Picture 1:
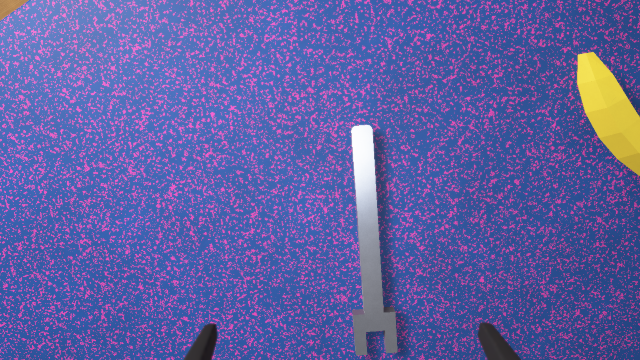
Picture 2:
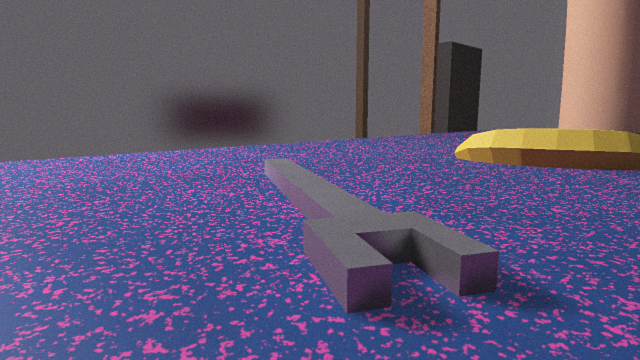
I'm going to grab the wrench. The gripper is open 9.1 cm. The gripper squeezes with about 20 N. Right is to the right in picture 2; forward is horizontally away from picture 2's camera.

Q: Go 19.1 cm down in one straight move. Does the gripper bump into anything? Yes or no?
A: Yes
